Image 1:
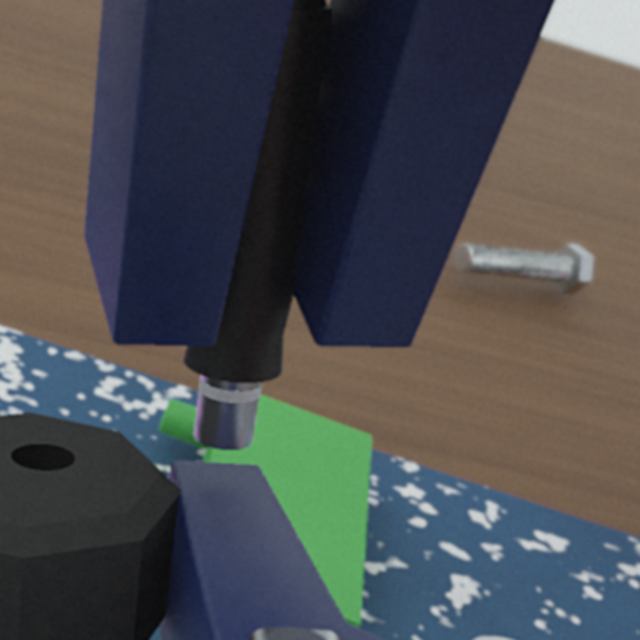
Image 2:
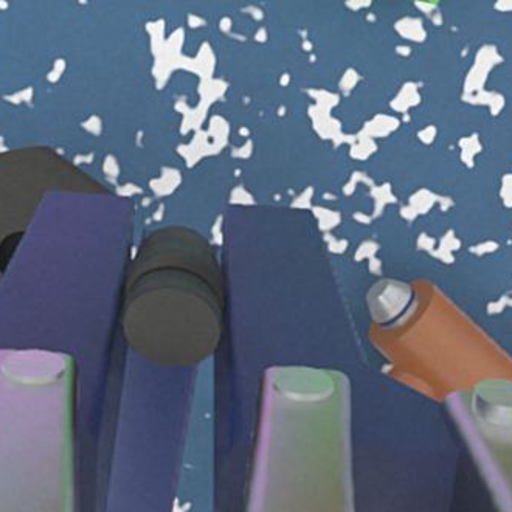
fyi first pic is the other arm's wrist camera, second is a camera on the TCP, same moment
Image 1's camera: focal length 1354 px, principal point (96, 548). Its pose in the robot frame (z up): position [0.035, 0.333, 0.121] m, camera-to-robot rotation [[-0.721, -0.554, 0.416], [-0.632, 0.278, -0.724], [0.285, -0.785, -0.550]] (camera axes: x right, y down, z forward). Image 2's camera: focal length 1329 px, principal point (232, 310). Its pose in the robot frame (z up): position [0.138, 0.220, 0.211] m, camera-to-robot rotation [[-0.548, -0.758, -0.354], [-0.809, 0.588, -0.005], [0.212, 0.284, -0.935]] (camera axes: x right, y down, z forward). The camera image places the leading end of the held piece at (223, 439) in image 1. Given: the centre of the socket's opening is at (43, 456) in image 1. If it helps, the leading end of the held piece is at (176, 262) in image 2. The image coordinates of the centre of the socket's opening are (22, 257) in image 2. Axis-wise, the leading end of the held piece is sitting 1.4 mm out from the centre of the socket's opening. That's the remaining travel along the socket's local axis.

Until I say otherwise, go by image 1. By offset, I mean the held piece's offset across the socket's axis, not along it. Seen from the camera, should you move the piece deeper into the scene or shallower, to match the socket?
Shallower

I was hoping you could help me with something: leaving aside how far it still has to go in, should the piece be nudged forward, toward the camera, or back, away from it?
forward

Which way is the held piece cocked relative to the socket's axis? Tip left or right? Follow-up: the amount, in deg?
0 degrees

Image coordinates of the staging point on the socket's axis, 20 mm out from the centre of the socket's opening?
(54, 259)

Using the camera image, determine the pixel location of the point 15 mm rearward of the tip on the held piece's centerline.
(241, 297)

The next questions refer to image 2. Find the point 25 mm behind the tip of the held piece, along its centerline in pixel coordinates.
(174, 284)

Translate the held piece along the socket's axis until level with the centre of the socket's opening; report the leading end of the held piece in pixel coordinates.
(176, 261)

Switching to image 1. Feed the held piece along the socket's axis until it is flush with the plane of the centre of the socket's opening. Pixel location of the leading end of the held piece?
(221, 451)

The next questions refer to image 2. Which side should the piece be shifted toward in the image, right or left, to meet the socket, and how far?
Left, 18.7 mm
